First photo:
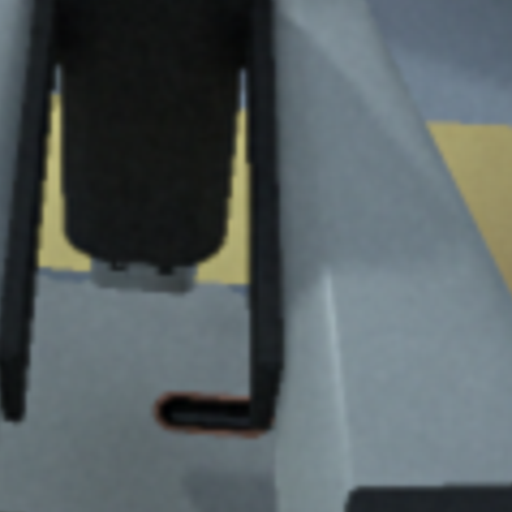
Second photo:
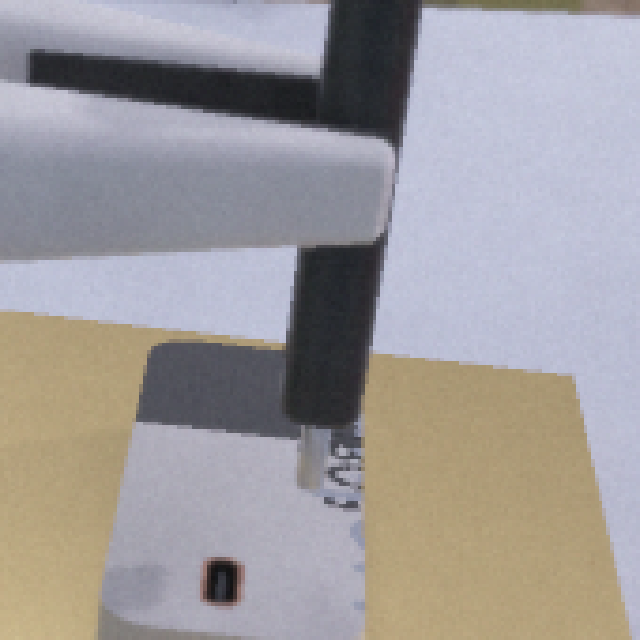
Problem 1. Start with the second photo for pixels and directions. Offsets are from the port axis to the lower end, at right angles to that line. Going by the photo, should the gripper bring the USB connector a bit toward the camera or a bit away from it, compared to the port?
A bit toward the camera, 6.6 mm.

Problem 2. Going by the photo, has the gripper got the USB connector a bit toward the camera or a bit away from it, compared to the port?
A bit away from the camera, 6.6 mm.

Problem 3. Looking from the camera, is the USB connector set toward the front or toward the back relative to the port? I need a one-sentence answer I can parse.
It is set toward the back.

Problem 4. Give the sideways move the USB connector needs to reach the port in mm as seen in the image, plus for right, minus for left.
-6.6 mm

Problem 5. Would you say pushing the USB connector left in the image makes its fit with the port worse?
No

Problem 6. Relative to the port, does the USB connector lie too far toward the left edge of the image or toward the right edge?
It lies too far toward the right edge.
